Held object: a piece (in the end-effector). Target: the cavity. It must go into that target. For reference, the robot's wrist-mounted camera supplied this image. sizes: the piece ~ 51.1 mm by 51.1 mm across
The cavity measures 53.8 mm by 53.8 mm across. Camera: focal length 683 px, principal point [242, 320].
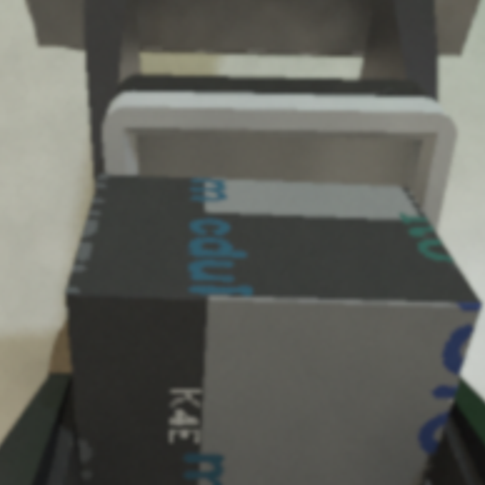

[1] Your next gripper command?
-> Twist the piece 2.3° counterclockwise, as seen from its rear end. Shift the piece 6.4 mm right and 1.3 mm to the far side. Then guide it straight in.
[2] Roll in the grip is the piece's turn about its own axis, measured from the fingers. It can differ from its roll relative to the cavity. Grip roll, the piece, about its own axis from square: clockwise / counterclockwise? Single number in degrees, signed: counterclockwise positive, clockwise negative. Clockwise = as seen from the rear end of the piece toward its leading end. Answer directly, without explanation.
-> -2.3
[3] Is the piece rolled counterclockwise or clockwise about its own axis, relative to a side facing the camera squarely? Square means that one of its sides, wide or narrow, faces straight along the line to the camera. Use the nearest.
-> Clockwise
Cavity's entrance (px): [273, 267]
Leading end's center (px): [245, 309]
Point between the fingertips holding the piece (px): [252, 394]
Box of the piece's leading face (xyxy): [99, 173, 407, 414]
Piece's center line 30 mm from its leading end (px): [257, 419]
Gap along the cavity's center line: 16.4 mm
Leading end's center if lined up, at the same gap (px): [280, 311]
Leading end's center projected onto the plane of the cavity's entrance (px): [241, 265]
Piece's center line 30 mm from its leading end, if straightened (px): [253, 419]
